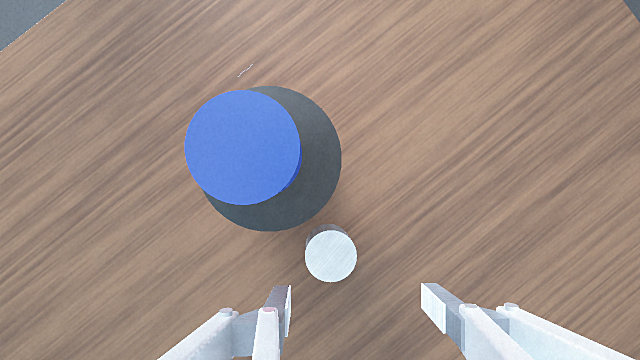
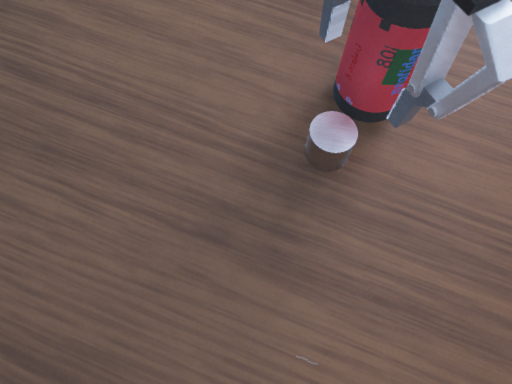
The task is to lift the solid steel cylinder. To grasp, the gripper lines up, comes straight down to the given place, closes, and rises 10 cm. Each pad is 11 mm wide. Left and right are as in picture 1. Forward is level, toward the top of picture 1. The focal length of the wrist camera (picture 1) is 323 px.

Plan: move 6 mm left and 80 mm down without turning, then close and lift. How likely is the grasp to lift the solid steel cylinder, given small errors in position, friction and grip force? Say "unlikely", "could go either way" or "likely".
likely

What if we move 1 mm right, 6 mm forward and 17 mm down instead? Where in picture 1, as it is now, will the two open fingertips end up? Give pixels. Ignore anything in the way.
[295, 273] and [411, 271]

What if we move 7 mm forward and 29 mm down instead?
[293, 265] and [403, 263]

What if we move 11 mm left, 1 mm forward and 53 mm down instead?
[278, 264] and [375, 262]

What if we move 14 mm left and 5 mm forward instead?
[260, 287] and [390, 285]

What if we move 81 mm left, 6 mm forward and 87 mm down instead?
[185, 245] and [269, 244]

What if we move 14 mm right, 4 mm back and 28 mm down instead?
[318, 284] and [426, 282]

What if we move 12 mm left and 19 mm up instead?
[259, 315] and [409, 313]
